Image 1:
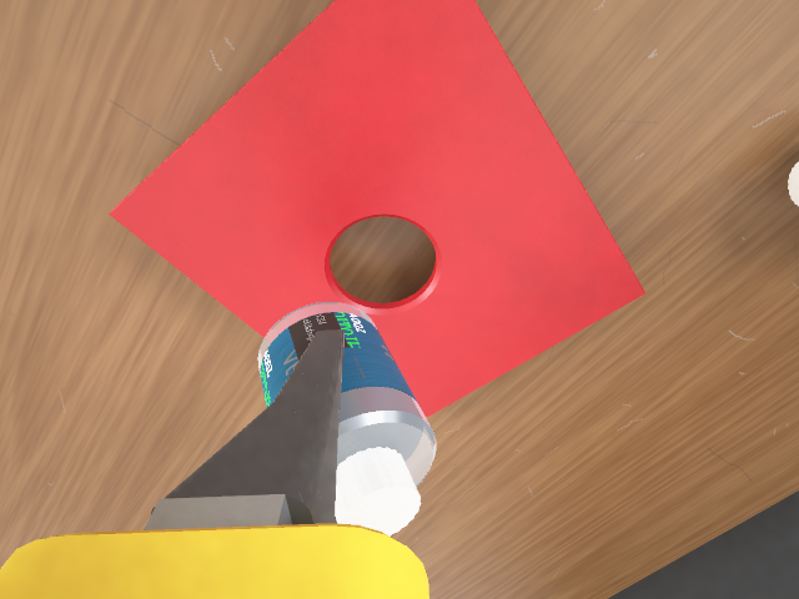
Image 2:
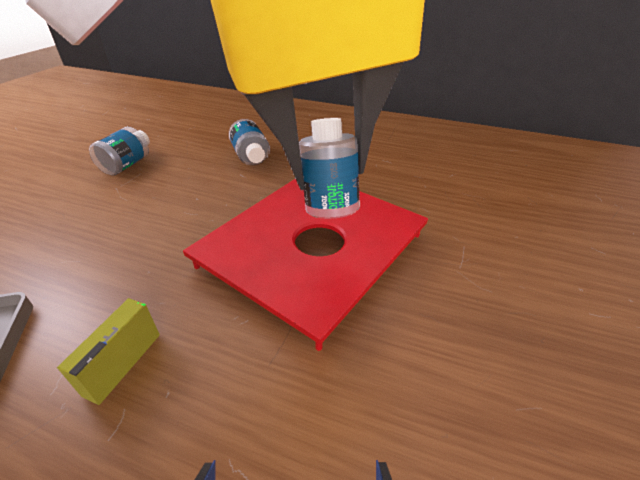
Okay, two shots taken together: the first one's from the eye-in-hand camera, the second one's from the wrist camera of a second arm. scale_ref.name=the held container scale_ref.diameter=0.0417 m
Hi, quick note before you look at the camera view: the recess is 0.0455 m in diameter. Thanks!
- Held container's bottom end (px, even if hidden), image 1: (319, 349)
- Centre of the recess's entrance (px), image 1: (383, 267)
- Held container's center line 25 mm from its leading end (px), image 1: (337, 399)
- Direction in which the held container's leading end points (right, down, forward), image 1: [-0.36, -0.52, 0.78]
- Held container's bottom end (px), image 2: (332, 209)
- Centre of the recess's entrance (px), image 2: (319, 237)
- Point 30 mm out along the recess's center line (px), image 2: (319, 210)
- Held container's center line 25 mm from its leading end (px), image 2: (330, 178)
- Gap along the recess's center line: 47 mm
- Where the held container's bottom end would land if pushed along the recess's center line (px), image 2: (331, 254)
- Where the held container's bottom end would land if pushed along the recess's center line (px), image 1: (327, 277)
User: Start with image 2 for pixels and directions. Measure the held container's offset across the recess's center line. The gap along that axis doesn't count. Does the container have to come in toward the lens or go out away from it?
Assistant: out
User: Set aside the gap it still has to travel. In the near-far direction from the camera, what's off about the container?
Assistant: It's too near the camera.
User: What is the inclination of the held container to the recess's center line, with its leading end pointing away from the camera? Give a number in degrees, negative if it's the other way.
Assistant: -16.0
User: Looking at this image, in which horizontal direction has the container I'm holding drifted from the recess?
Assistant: To the right.
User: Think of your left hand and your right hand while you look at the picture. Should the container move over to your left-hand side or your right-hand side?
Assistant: It should move over to the left-hand side.
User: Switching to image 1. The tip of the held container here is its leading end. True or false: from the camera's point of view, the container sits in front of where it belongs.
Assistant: False
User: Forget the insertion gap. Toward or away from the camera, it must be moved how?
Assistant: Toward the camera
